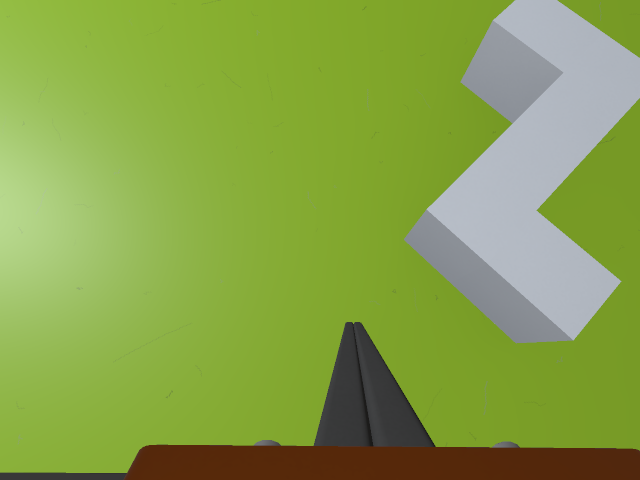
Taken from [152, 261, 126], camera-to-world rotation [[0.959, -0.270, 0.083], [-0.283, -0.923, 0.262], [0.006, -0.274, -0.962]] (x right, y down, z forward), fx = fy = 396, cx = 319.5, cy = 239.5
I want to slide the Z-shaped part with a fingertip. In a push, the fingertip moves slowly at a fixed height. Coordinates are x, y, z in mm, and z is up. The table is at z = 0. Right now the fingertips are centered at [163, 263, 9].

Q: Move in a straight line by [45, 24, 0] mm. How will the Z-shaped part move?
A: It slides along with almost no turn.

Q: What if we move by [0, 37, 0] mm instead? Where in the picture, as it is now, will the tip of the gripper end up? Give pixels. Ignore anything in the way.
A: [316, 217]

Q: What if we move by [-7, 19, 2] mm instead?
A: [311, 276]

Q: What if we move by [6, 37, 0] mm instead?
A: [334, 211]

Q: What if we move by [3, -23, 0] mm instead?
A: [390, 414]
